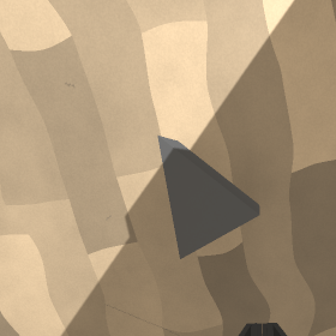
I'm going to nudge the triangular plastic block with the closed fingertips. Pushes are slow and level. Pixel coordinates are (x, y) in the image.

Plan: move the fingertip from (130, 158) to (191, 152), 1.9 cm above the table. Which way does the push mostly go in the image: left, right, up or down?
right

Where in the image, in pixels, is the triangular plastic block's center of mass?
(206, 201)

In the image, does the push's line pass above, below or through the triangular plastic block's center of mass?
Above it

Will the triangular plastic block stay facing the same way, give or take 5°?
No
